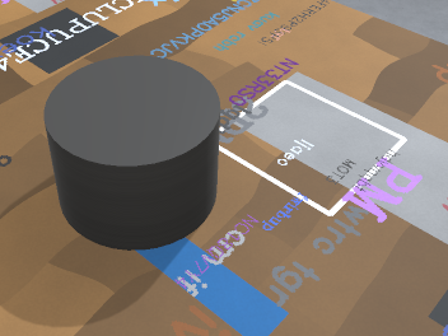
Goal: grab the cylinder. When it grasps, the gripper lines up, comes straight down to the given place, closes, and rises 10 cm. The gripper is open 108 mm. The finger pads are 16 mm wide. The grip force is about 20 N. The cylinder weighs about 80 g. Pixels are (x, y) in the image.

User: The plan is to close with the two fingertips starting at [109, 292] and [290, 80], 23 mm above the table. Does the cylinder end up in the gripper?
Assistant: No.
